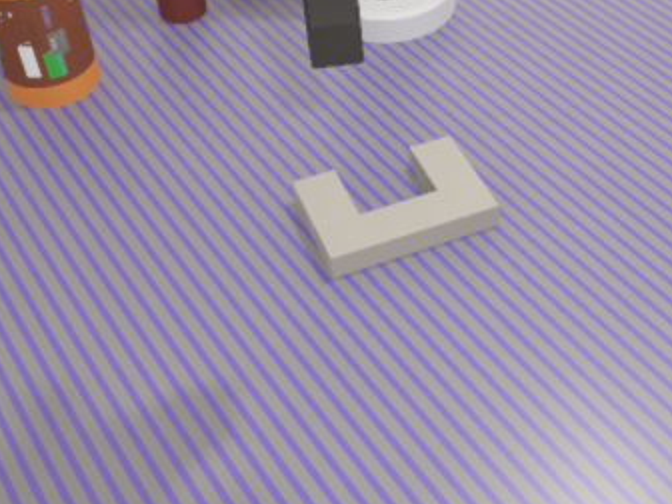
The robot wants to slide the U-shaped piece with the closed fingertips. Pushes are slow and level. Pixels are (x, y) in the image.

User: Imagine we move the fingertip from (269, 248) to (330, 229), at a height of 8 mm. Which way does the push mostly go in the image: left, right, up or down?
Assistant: right

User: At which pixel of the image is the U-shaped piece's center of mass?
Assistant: (398, 209)

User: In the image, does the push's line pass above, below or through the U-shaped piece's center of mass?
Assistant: Through it

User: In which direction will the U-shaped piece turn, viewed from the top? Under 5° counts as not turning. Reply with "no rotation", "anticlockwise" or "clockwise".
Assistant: no rotation
